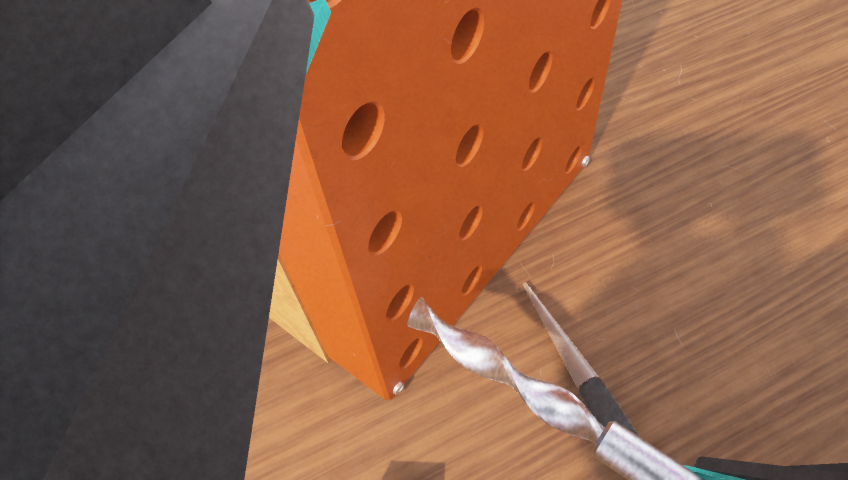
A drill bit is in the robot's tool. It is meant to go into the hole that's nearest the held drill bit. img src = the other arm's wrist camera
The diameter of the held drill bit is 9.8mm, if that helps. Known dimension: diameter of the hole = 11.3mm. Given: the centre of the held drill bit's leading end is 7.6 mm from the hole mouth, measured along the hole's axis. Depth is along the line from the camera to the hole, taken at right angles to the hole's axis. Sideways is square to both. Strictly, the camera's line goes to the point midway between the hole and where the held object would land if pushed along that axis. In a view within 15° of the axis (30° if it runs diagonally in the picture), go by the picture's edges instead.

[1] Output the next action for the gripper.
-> Shift the drill bit 6 mm farther from the camera. Then guide it straight in.
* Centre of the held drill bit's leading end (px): (414, 311)
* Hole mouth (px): (400, 302)
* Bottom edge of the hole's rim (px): (389, 319)
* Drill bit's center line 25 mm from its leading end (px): (489, 362)
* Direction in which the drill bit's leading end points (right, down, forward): [-0.79, -0.48, 0.40]
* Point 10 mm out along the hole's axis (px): (427, 321)
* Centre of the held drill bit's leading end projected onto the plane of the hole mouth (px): (393, 297)
